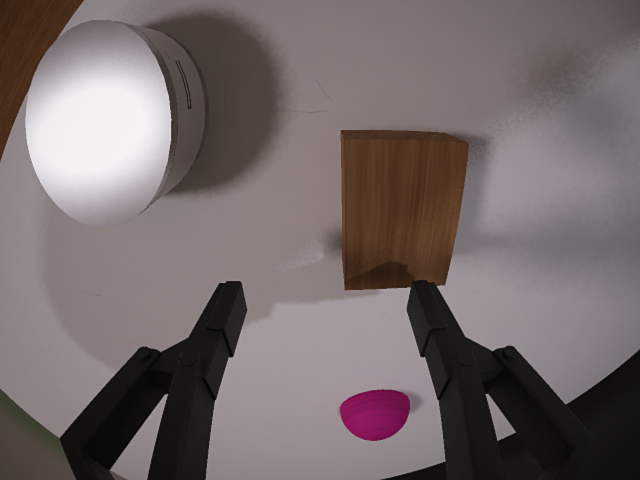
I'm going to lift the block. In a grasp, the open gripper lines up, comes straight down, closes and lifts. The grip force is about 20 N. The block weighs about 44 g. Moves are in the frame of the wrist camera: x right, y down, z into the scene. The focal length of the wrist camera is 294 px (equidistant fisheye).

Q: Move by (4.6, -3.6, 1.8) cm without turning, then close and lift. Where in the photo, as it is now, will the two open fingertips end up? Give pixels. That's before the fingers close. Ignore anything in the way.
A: (361, 205) and (487, 208)

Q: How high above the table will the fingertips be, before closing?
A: 0.9 cm

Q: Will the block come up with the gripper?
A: No.
